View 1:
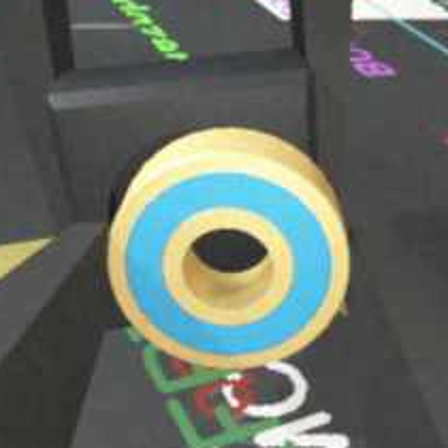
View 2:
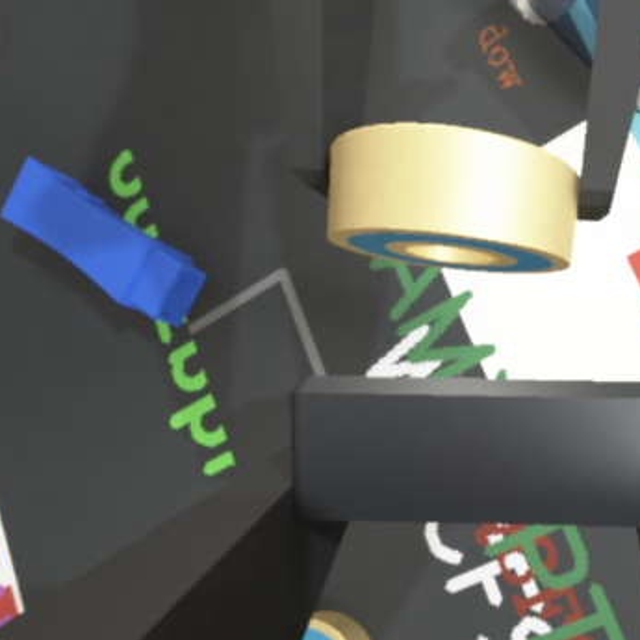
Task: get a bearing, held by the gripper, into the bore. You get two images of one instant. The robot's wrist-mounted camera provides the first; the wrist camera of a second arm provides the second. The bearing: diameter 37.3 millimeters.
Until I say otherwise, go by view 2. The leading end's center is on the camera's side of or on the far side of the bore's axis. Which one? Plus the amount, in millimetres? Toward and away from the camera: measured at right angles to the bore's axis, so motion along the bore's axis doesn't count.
5 mm to the camera's side
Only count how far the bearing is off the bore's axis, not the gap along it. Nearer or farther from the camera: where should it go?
farther
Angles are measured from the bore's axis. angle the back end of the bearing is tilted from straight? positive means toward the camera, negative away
+4°
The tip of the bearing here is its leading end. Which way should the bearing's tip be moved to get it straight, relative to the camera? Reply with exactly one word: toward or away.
toward
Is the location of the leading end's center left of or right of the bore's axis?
left
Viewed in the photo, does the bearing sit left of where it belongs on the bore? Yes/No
Yes
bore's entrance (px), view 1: [204, 219]
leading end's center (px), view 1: [231, 236]
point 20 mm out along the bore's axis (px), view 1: [205, 271]
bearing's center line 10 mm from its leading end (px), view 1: [228, 263]
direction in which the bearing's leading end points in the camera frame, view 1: [0.04, -0.46, 0.89]
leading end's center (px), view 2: [451, 255]
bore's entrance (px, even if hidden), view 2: [484, 382]
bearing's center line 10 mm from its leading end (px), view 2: [457, 187]
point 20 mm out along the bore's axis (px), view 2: [486, 260]
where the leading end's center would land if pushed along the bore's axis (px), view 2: [451, 380]
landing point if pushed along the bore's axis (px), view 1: [226, 189]
